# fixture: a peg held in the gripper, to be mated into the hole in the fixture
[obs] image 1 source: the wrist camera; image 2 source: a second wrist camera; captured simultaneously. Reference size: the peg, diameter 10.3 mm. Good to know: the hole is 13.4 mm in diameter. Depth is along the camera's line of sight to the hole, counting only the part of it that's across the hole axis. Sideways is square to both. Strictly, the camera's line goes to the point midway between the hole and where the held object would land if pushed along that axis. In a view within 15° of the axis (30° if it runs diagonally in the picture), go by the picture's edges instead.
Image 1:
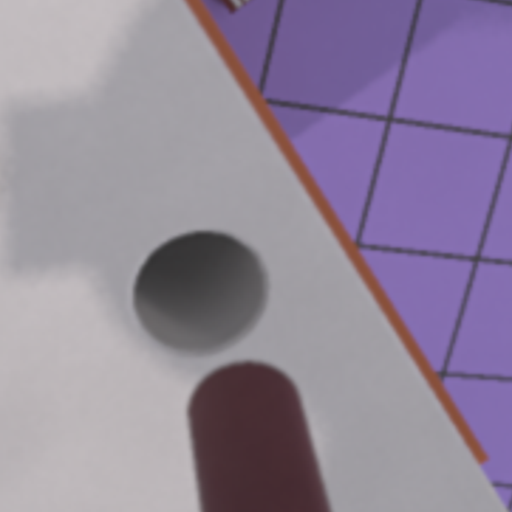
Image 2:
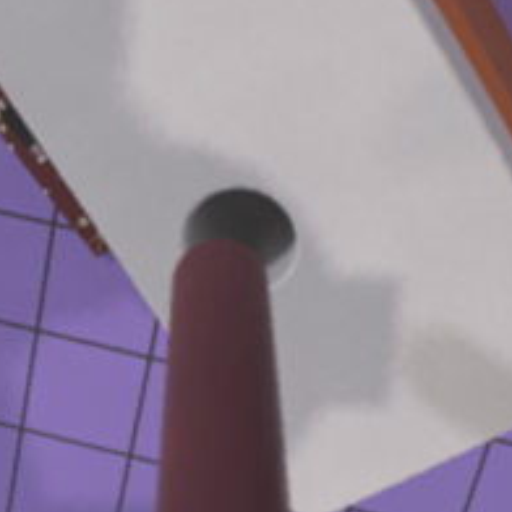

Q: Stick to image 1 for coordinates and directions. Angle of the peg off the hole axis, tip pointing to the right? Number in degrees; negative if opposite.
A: 7
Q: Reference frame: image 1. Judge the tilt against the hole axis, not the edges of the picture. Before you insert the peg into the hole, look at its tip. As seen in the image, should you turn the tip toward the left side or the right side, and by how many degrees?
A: The left side, 7 degrees
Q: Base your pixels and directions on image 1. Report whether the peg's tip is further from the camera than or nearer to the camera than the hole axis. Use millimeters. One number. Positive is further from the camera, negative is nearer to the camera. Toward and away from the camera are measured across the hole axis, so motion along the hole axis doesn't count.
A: 2.6
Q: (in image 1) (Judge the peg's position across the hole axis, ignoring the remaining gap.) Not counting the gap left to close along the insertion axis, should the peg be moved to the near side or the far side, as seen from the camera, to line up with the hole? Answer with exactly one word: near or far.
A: near
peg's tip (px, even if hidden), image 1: [242, 401]
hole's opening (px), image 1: [199, 294]
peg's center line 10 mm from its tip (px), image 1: [255, 462]
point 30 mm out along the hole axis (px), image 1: [274, 447]
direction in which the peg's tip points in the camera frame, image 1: [-0.08, -0.33, 0.94]
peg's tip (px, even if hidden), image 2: [220, 278]
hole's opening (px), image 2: [240, 242]
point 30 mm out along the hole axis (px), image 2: [208, 353]
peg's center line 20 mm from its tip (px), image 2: [221, 358]
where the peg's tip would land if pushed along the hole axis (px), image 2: [237, 221]
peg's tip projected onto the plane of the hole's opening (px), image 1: [203, 317]
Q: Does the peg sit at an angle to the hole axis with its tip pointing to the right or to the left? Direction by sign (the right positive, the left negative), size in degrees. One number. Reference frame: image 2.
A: -7
